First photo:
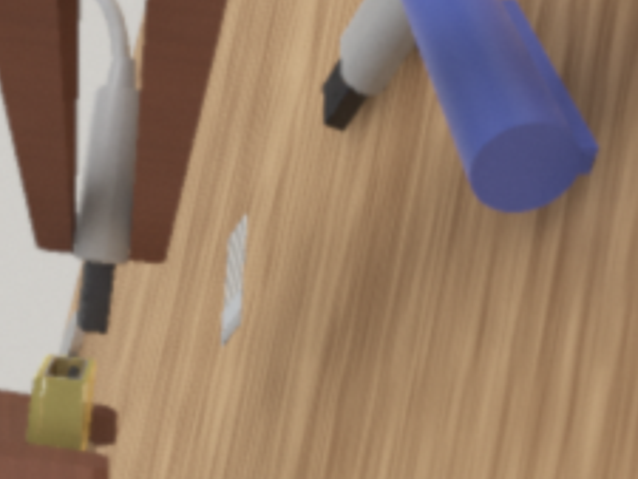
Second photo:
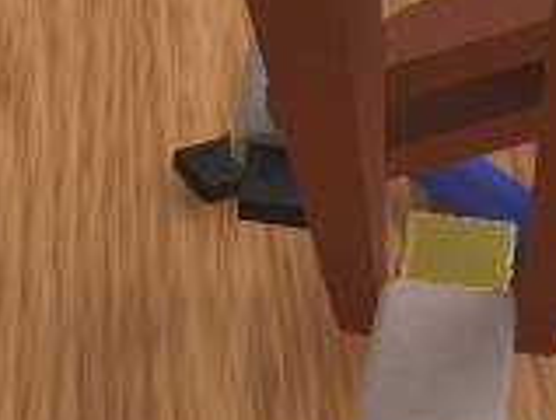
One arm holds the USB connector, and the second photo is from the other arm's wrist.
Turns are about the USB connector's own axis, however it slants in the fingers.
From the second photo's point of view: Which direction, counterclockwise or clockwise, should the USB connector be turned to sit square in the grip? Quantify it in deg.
Counterclockwise, 9°

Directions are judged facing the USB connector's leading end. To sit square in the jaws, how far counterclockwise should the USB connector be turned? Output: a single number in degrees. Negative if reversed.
9

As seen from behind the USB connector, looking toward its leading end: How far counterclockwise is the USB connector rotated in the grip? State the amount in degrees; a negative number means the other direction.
9

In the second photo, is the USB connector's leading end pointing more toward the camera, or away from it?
Toward

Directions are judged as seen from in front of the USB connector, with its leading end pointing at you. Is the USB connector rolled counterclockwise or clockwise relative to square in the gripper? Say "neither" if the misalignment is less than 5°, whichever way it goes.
Clockwise
